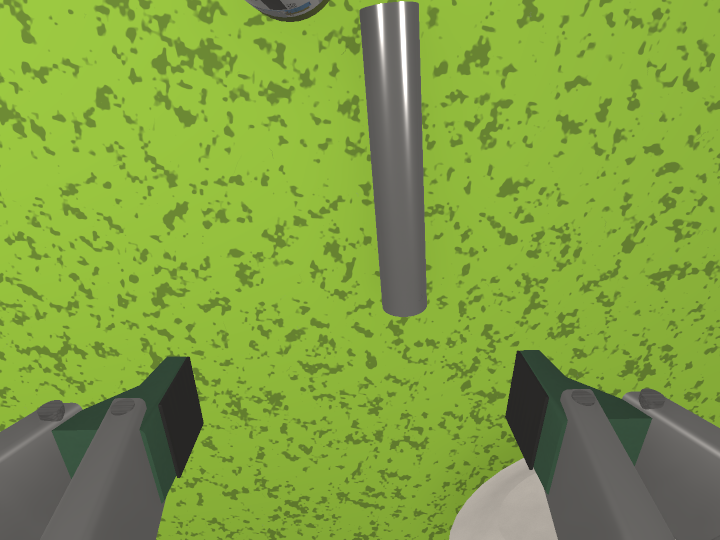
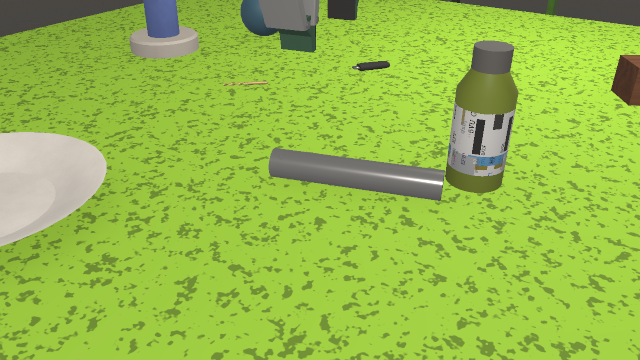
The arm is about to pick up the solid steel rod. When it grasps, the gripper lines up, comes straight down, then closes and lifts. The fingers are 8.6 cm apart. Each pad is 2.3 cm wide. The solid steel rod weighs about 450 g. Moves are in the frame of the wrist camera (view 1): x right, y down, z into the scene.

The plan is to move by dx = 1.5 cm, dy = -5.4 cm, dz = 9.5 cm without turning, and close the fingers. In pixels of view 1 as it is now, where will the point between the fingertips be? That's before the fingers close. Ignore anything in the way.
(387, 227)

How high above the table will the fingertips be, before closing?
0.5 cm

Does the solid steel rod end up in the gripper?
Yes.

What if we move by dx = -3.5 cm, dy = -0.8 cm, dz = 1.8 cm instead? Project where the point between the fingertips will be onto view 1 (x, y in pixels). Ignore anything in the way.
(245, 345)
